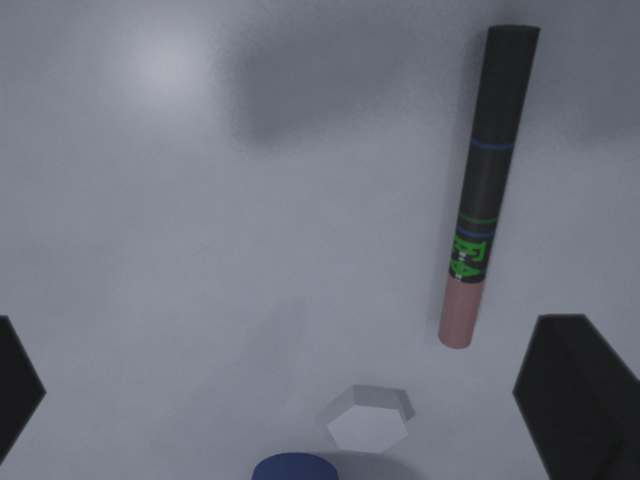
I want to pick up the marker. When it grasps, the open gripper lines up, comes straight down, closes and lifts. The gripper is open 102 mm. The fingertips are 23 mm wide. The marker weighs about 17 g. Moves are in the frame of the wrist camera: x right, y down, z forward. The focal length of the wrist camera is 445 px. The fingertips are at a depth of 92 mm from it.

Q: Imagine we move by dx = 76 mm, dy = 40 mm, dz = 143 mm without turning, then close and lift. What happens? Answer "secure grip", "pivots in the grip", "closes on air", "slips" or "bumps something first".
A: closes on air

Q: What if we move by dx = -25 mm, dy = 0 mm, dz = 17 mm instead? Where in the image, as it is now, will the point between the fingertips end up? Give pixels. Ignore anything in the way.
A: [179, 337]

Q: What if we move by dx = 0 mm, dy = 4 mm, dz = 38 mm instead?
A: [288, 335]
